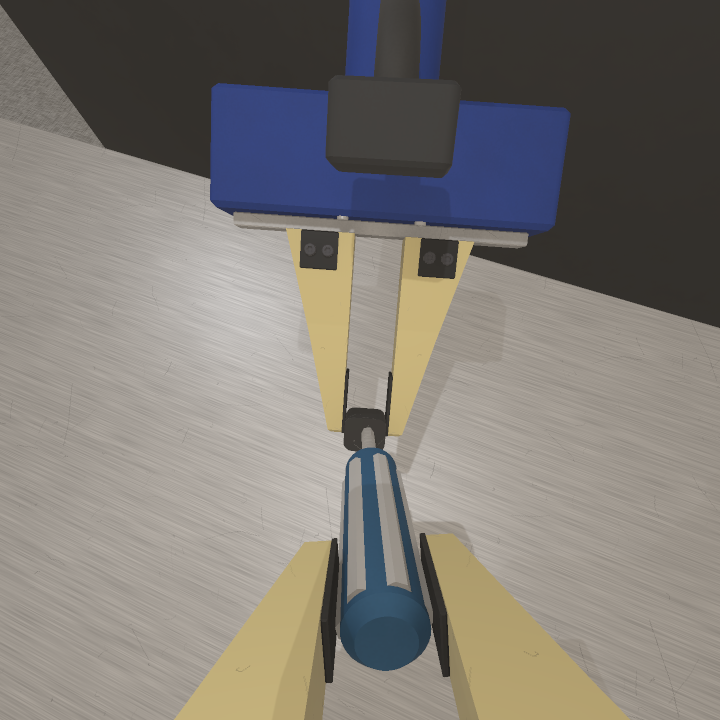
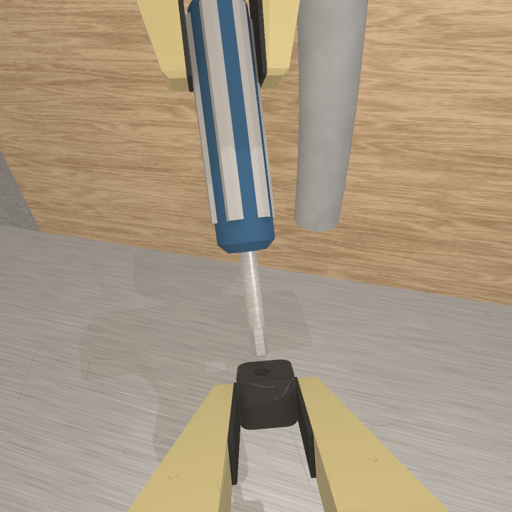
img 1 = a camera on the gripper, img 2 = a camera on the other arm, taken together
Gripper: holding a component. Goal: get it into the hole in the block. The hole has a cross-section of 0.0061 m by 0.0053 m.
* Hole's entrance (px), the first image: (367, 433)
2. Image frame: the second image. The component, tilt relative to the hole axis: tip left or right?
Right
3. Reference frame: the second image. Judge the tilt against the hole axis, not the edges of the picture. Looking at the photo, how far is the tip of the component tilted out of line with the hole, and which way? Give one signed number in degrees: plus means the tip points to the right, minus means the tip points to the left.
2°
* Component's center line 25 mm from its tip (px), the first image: (369, 455)
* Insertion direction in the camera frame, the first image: [0.02, -0.20, 0.98]
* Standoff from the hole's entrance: 8.2 mm
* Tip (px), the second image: (260, 353)
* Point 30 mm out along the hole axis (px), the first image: (366, 460)
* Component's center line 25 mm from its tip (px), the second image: (251, 281)
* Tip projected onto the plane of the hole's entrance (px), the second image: (262, 377)
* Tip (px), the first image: (367, 432)
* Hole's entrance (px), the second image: (261, 372)
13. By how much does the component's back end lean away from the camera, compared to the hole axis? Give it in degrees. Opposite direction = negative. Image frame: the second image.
1
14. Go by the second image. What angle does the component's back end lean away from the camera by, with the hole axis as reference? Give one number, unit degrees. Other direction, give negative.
1
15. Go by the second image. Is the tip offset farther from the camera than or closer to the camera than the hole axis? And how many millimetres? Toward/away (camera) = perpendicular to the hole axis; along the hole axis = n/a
3.8 mm closer
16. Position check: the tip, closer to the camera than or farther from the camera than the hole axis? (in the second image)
Closer
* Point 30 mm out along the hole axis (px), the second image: (254, 288)
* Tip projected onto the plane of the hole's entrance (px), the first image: (367, 426)
